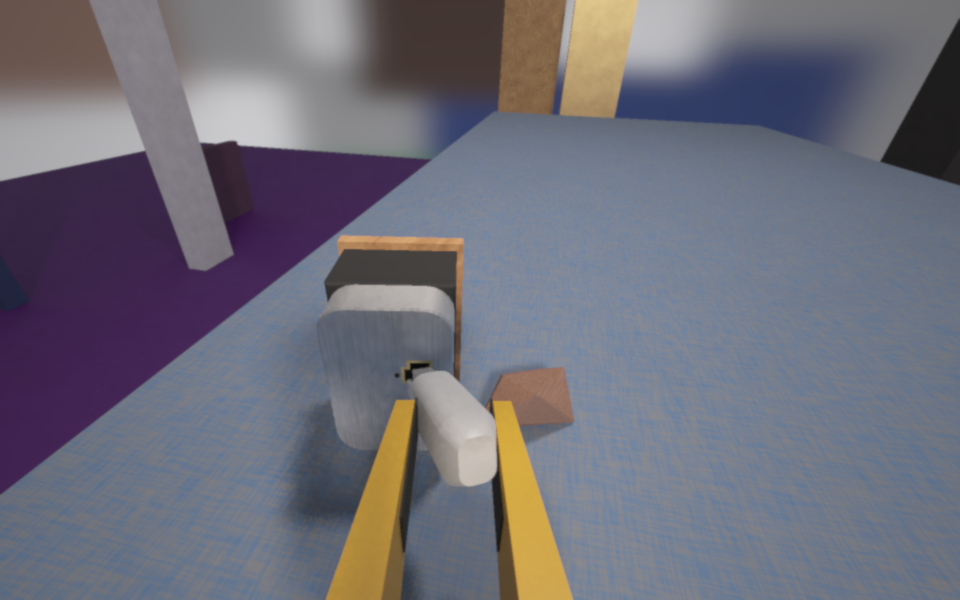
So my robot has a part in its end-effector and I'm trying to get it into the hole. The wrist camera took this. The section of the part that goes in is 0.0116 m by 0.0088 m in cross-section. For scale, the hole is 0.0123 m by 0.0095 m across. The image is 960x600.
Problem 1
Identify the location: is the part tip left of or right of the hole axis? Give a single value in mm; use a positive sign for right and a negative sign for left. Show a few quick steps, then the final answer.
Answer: Leading end at (422, 384), hole at (420, 375)
Gap along the axis ≈ 7.8 mm
Pushed straight in, it lands at (424, 369)
Its miss has a component of 3.3 px right
Scale that way ≈ 2.68 px/mm
Offset = 3.3 / 2.68 = 1.2 mm
Answer: 1.2
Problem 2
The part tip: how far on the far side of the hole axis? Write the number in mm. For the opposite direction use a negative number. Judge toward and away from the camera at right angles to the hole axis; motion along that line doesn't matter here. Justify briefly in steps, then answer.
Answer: Leading end at (422, 384), hole at (420, 375)
Gap along the axis ≈ 7.8 mm
Pushed straight in, it lands at (424, 369)
Its miss has a component of 6.6 px towards the camera
Scale that way ≈ 2.01 px/mm
Offset = 6.6 / 2.01 = 3.3 mm
Answer: -3.3
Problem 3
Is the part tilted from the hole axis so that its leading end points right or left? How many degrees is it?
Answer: left, 15 deg
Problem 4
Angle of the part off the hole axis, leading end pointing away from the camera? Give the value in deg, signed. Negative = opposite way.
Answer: 26
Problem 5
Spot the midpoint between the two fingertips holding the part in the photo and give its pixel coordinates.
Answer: (453, 414)
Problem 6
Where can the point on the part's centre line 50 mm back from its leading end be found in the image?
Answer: (471, 451)
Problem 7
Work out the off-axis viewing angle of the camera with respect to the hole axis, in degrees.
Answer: 43 deg
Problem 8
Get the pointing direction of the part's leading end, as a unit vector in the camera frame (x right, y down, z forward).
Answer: [-0.34, -0.11, 0.94]
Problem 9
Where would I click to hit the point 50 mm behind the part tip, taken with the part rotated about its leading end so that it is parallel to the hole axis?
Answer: (405, 527)
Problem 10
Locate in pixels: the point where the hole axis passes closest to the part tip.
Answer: (418, 390)
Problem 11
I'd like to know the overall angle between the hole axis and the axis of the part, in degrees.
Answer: 30 deg
